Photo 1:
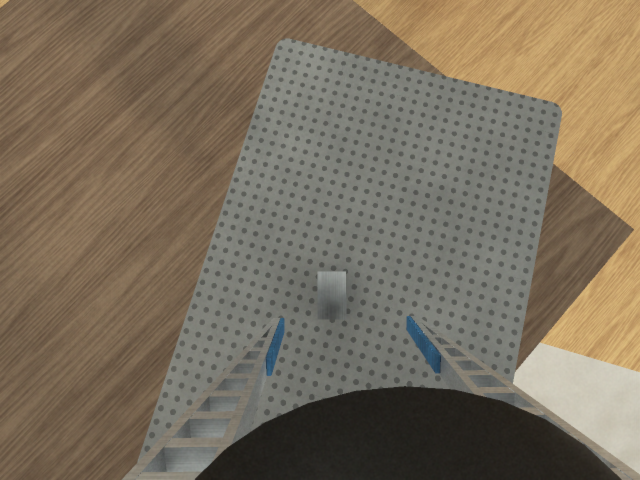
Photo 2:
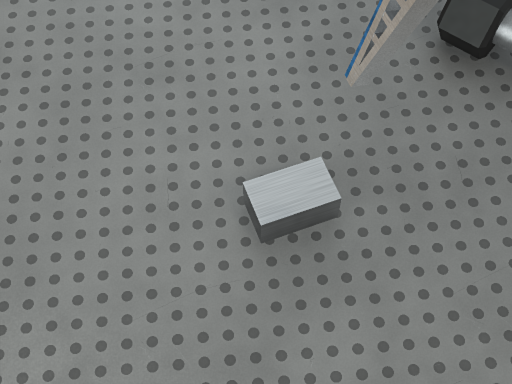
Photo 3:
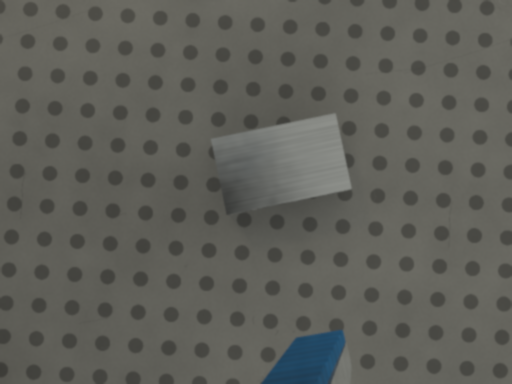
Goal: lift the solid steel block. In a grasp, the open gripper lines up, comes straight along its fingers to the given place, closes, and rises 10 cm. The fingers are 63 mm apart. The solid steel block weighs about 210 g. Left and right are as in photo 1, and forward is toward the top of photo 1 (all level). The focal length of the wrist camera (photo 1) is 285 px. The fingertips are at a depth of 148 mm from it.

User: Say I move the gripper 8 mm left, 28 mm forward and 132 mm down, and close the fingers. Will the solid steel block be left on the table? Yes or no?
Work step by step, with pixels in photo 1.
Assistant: Open fingertips: (295, 274) and (359, 273)
Their height above the table: 13 mm
Way in: clear.
The fingers overlap it by 10 mm from their tips.
Width at the pads: 27 mm
Once gripped, the pads press on it head-on.
Weight: about 210 g
Center of mass: (331, 294)
The pads can hold that.
Answer: No
